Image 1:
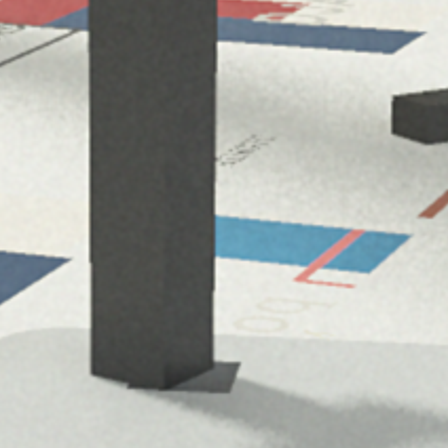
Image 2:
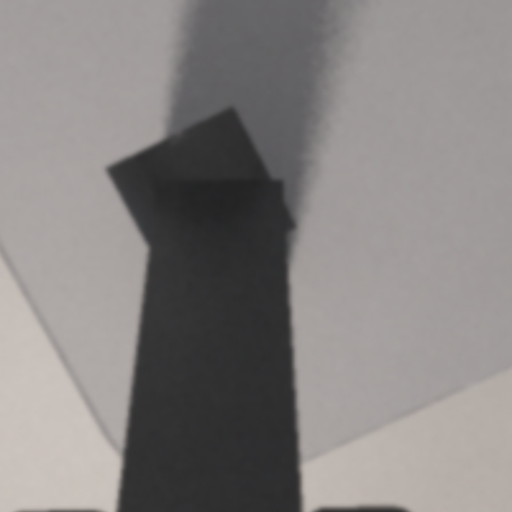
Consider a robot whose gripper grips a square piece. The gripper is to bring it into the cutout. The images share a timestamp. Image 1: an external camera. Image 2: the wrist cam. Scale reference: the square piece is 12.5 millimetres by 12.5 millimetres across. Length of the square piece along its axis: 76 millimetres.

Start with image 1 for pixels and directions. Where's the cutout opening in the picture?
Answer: (185, 375)
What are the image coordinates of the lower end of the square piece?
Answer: (152, 371)
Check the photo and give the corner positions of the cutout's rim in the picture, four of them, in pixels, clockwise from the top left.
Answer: (142, 357), (241, 362), (229, 393), (126, 388)
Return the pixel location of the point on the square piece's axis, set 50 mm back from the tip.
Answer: (153, 20)
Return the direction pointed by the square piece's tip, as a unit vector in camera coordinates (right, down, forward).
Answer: [-0.01, 0.96, 0.29]
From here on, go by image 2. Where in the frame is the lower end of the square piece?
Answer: (220, 239)
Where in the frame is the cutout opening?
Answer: (201, 198)
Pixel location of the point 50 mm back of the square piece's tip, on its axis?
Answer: (214, 475)
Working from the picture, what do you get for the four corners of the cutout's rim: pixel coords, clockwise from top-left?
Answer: (104, 167), (233, 105), (298, 228), (170, 288)
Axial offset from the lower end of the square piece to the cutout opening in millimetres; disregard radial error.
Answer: 0.2 mm
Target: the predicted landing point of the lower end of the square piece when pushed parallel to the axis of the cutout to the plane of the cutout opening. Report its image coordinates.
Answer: (220, 238)
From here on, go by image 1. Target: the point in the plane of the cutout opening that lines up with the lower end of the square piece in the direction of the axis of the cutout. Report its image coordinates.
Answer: (152, 373)
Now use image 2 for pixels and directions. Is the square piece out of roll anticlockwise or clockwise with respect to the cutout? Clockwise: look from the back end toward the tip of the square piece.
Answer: clockwise
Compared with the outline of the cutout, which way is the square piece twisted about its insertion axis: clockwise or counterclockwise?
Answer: It's twisted clockwise.
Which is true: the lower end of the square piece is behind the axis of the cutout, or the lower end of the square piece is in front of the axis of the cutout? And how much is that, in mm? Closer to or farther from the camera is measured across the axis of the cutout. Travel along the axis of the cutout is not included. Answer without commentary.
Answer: behind, 4.2 mm
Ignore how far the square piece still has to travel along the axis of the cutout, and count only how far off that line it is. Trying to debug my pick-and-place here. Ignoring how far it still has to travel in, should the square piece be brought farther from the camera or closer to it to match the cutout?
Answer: Closer
